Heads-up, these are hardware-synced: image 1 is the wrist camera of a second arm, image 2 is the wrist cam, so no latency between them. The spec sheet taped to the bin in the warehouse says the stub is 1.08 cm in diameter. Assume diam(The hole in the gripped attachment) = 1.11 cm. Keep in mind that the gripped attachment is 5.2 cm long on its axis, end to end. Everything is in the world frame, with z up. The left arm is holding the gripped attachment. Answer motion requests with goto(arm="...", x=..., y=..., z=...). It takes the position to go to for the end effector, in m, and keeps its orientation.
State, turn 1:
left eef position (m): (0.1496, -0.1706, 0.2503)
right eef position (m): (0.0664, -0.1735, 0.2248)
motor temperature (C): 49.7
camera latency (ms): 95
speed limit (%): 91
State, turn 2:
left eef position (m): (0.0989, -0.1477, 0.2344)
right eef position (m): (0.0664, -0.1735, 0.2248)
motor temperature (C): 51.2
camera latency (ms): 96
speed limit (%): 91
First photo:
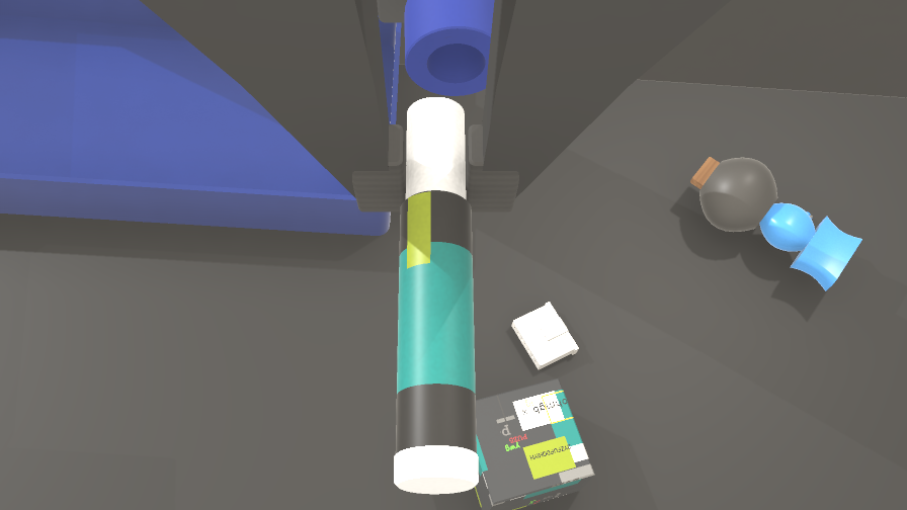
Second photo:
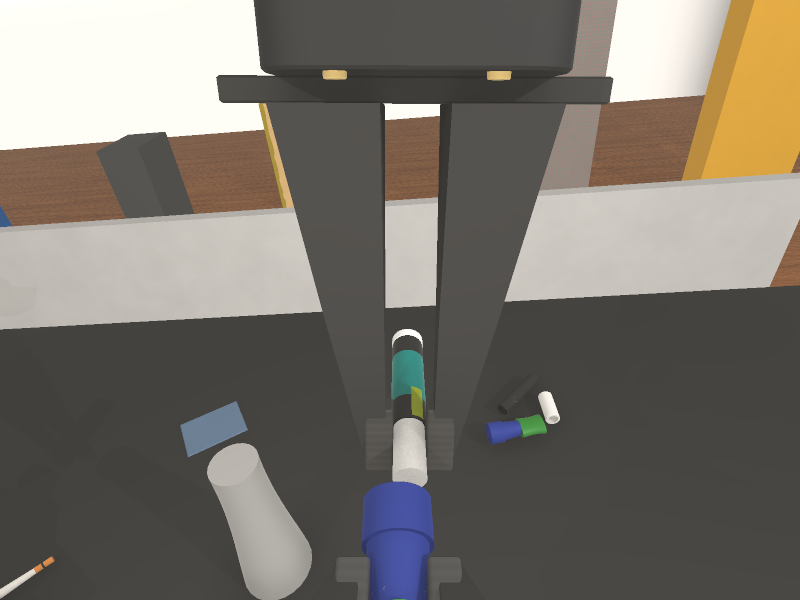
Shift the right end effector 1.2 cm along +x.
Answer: goto(arm="right", x=0.0784, y=-0.1735, z=0.2248)
